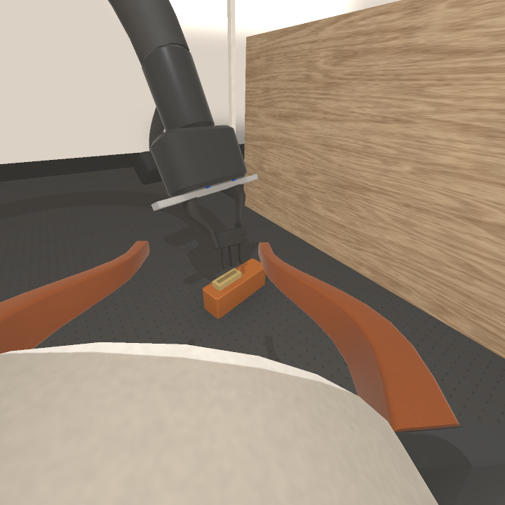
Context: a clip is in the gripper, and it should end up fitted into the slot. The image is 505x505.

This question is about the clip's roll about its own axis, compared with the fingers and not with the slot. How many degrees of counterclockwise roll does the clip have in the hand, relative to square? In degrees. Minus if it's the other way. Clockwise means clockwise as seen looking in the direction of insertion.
-10
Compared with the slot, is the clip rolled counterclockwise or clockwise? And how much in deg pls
11 degrees clockwise
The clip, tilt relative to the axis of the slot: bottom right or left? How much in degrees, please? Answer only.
4 degrees right
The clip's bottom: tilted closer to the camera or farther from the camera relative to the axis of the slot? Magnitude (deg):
14 degrees closer
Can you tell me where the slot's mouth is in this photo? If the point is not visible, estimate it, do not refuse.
[227, 276]
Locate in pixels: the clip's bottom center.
[233, 266]
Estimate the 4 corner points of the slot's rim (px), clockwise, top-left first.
[216, 281], [234, 269], [237, 271], [219, 283]
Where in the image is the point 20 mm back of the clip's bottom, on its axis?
[231, 249]
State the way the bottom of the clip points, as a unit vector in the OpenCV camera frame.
[0.06, 0.94, 0.33]
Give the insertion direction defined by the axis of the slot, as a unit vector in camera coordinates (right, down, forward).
[-0.03, 0.84, 0.55]
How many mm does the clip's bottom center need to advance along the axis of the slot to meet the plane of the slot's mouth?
12.9 mm
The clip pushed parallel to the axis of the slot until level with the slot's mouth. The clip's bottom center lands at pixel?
[233, 275]
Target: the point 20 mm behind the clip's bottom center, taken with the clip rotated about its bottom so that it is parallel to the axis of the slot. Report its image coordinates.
[233, 251]
